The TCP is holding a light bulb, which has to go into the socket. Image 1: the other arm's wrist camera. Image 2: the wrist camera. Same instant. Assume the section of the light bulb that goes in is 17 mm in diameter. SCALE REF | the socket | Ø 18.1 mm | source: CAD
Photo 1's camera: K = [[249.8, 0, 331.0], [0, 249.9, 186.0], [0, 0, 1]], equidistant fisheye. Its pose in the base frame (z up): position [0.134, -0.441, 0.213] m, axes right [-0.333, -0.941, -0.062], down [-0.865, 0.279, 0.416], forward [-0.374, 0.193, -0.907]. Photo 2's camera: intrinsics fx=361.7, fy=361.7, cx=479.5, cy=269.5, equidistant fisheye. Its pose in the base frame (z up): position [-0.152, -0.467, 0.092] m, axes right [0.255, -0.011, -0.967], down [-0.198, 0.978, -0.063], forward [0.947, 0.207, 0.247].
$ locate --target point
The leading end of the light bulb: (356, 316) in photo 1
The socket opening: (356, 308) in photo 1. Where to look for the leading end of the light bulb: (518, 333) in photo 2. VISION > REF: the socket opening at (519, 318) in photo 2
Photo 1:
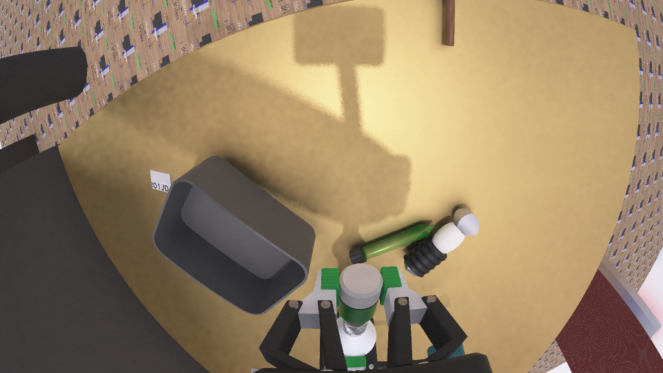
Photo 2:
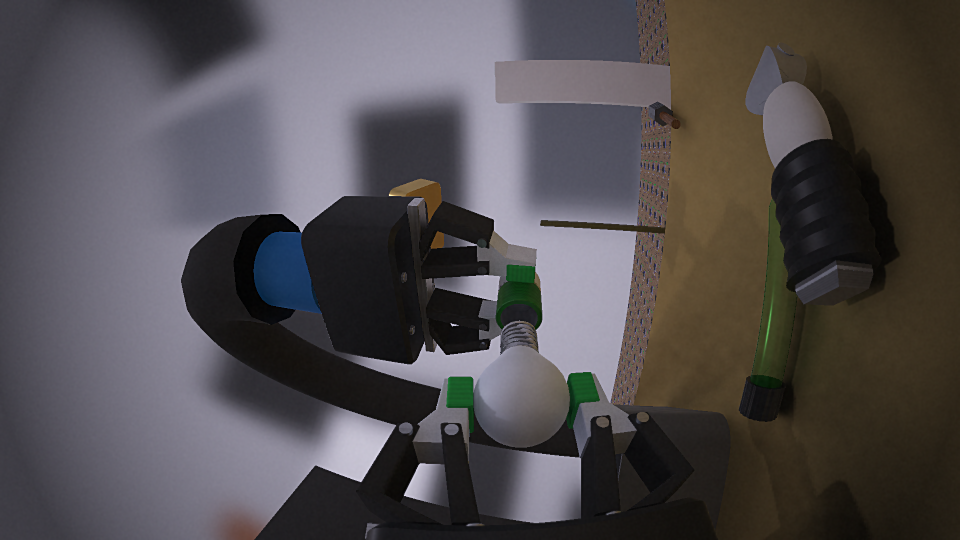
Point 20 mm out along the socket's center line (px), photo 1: (354, 321)
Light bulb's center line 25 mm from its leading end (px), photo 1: (353, 330)
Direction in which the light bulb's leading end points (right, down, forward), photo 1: [-0.01, -0.81, -0.58]
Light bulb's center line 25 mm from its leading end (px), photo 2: (520, 374)
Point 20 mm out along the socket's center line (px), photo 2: (518, 347)
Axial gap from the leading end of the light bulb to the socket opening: 12 mm
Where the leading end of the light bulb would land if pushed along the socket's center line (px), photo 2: (519, 317)
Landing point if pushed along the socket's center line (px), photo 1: (357, 308)
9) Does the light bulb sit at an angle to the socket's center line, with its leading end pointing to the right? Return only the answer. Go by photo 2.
No
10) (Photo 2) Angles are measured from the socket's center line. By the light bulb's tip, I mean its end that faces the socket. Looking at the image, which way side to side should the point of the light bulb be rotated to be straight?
Right
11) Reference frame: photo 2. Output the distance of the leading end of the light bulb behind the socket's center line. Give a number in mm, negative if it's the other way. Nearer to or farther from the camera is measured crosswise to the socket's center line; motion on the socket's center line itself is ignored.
-1
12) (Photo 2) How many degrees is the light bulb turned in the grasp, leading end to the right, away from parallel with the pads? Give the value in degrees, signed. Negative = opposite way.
3
